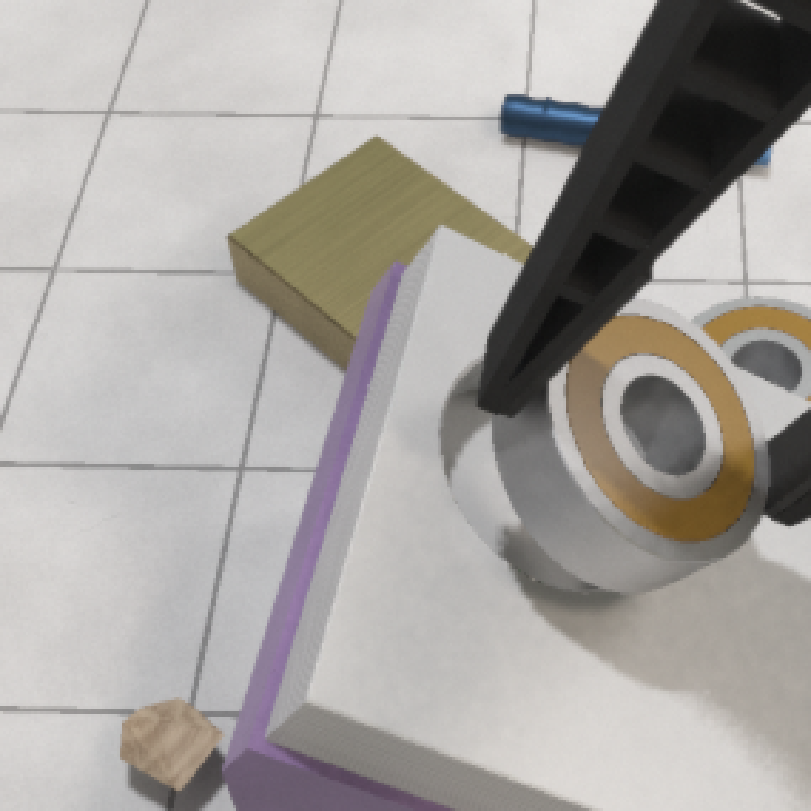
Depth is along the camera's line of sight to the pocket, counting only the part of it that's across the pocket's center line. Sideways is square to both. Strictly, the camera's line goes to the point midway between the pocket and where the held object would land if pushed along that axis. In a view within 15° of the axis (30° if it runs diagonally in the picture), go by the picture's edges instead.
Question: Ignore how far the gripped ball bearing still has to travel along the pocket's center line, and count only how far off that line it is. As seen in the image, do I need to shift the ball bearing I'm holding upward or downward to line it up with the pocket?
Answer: upward
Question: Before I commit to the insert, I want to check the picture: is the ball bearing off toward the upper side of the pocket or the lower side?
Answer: It's off toward the lower side in the picture.
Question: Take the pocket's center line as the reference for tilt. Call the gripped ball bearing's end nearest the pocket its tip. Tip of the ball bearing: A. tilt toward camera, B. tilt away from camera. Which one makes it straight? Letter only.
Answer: B
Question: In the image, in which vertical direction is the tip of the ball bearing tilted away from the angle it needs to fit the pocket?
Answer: Up
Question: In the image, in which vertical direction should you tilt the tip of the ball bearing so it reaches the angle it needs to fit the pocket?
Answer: Down
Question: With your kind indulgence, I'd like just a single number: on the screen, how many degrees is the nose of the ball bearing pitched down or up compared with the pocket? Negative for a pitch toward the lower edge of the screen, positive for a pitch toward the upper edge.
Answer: +7°
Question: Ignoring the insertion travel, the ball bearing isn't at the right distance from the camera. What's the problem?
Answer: It's too close to the camera.
